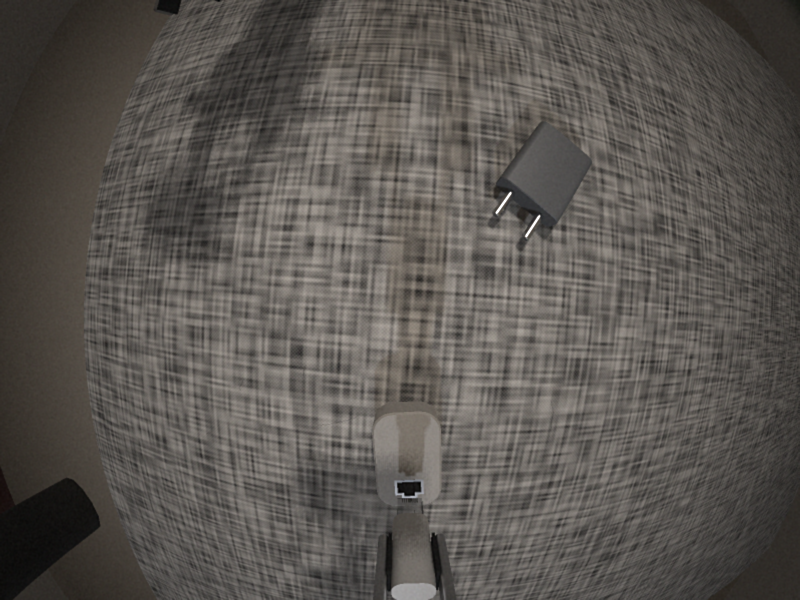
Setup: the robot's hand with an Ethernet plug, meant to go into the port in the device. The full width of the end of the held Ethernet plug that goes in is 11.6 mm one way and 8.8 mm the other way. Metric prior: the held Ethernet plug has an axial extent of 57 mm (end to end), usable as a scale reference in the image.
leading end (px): (409, 503)
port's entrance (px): (409, 487)
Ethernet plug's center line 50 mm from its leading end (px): (413, 578)
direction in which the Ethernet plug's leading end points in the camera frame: [0.00, 0.00, 1.00]
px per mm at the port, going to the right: 2.0
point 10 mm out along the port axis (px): (409, 498)
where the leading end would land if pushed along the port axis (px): (409, 492)
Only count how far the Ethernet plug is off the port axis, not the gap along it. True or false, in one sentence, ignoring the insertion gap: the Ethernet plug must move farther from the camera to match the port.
False, it must not move farther from the camera.
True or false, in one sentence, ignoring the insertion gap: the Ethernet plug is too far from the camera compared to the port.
True, it is too far from the camera.
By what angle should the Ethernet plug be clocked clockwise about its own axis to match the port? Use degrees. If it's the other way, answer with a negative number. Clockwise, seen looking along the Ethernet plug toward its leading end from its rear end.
-2.6
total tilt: 0.0 deg
